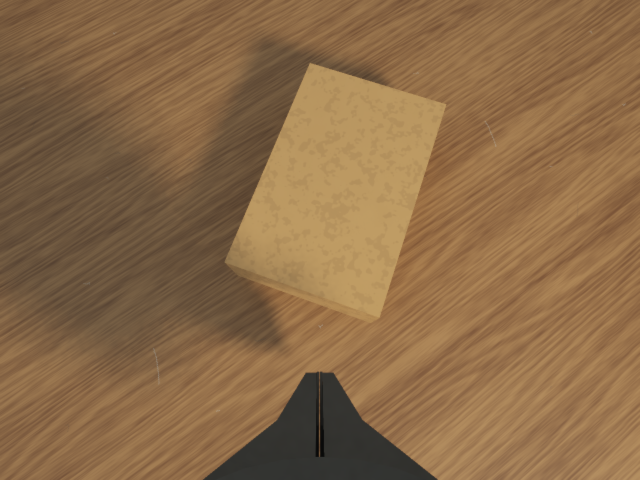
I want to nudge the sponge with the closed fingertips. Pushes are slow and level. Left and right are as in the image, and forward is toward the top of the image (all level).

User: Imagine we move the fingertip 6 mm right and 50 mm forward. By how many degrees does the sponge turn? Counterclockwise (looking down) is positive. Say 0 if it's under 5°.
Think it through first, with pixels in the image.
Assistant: The push goes from (319, 388) to (334, 264).
In the image, it goes mostly up.
The center of mass is at (340, 191). Projected to the push's height, it's at (340, 184).
The push's line passes through the center of mass.
Pushing up, through the center of mass, slides it with almost no turn.
Answer: 0

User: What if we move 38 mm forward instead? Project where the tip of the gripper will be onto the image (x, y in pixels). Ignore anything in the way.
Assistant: (319, 293)

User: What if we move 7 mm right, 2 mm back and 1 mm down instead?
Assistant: (337, 395)

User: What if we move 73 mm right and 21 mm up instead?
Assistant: (531, 393)
